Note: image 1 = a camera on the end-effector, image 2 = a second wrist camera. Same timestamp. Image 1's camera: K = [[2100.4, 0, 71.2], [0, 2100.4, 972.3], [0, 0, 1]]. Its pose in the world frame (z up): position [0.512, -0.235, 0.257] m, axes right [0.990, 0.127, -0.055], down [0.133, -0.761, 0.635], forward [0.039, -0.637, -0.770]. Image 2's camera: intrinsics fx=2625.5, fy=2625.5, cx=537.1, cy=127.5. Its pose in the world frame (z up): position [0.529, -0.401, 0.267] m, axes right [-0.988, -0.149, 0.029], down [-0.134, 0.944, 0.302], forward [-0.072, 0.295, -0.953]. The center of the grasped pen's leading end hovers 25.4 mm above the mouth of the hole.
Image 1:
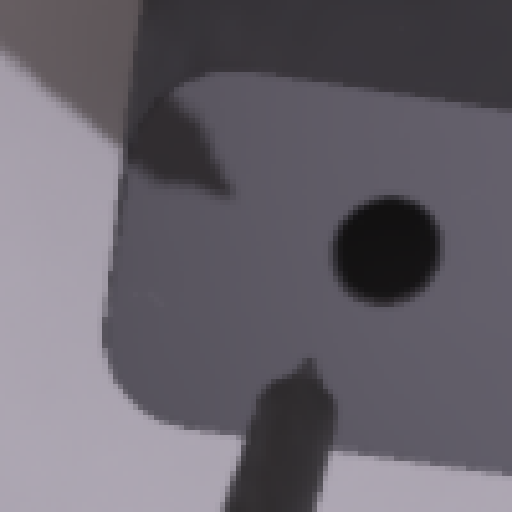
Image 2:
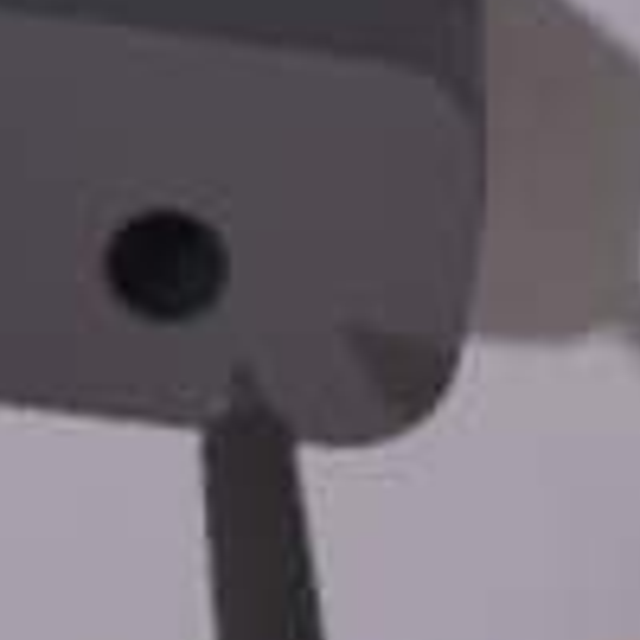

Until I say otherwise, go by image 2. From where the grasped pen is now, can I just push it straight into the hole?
No. Swing the grasped pen's tail end 8 degrees to the left, pivoting on its leading end. Shift the grasped pen 8.1 mm to the left and 3.2 mm away from the viewer. Then slide it straight in.
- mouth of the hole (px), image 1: (386, 251)
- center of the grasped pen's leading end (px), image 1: (310, 361)
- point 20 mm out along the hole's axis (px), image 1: (399, 329)
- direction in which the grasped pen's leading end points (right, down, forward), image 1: [0.18, -0.57, 0.80]
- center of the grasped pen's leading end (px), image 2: (238, 366)
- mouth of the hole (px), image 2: (166, 268)
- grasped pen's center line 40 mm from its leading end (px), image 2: (268, 626)
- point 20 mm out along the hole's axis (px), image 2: (141, 352)
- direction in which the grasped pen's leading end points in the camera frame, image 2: [-0.16, -0.36, 0.92]
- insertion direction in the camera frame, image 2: [-0.03, -0.30, 0.95]
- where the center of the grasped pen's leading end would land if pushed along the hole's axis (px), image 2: (260, 258)
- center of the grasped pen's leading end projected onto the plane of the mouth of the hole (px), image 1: (302, 260)
